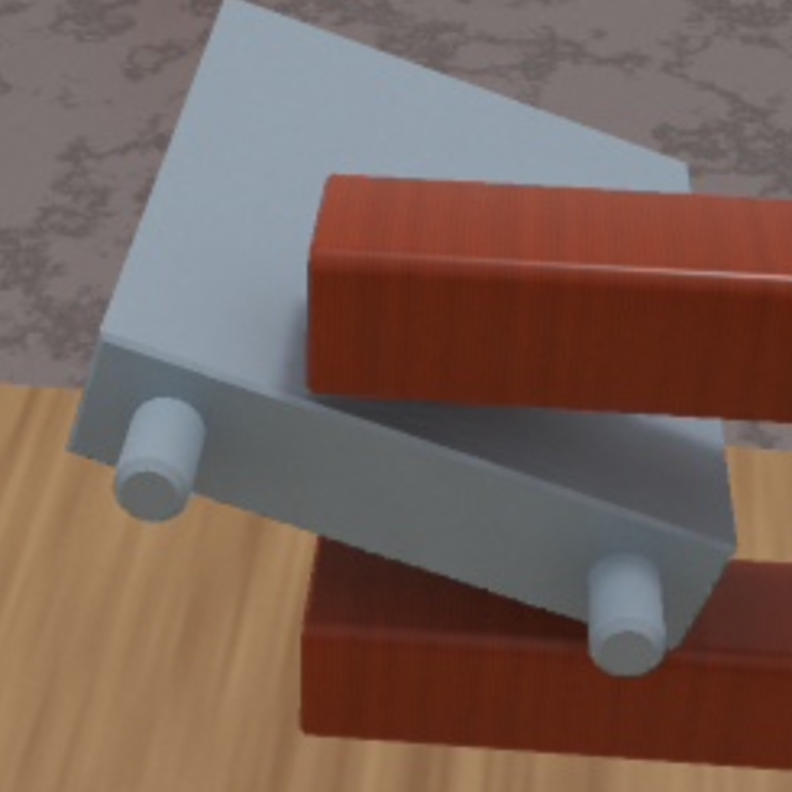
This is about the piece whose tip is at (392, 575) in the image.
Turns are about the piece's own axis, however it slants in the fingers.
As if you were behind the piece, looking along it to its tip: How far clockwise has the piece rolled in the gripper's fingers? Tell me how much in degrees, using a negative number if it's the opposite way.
-18
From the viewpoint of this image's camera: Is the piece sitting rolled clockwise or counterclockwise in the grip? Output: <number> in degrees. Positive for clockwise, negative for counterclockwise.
18
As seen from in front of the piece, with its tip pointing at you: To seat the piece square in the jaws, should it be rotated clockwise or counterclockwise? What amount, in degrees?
counterclockwise, 18°
